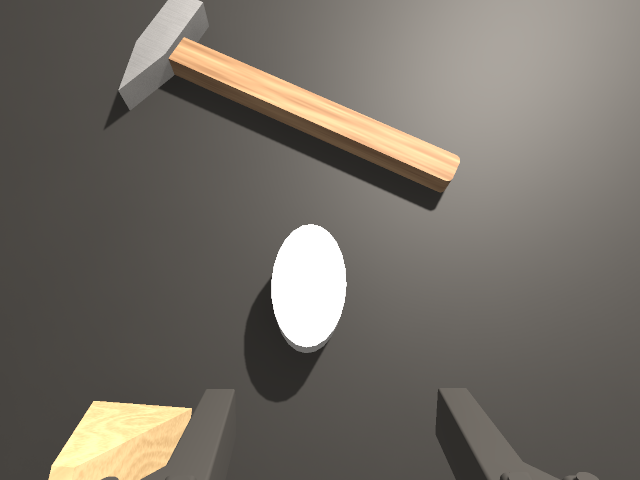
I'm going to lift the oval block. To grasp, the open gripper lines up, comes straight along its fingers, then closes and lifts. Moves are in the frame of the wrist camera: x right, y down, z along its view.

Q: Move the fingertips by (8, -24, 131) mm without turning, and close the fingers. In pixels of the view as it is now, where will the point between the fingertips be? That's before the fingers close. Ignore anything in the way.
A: (343, 292)

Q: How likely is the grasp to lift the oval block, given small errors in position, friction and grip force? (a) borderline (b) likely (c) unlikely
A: c

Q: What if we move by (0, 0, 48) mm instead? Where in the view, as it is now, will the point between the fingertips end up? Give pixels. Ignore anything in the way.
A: (332, 371)

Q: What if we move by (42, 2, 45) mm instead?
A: (437, 379)

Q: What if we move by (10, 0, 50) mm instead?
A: (356, 369)

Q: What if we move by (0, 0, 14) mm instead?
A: (334, 398)

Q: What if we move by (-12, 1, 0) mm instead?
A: (298, 414)

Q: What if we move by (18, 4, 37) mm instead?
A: (380, 390)

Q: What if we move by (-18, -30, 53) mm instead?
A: (288, 295)
